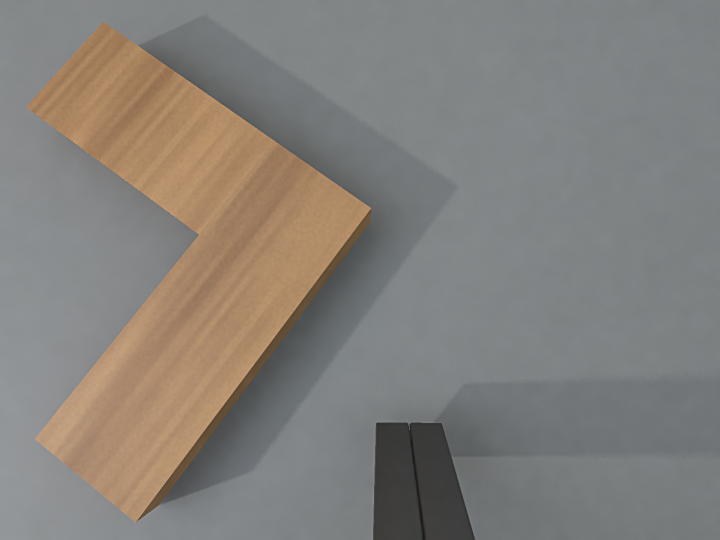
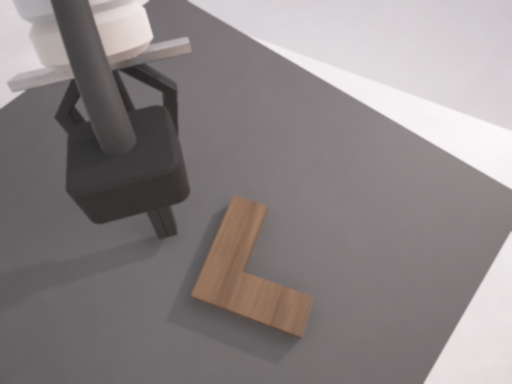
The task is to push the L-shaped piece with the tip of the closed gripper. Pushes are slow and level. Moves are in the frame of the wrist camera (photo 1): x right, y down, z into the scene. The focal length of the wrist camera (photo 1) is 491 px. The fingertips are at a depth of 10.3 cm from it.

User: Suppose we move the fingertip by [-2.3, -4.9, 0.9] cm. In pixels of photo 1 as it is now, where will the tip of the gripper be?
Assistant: [303, 217]

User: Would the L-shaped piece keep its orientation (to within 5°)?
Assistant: No

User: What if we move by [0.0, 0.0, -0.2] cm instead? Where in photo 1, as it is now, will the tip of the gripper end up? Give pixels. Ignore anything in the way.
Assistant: [408, 451]
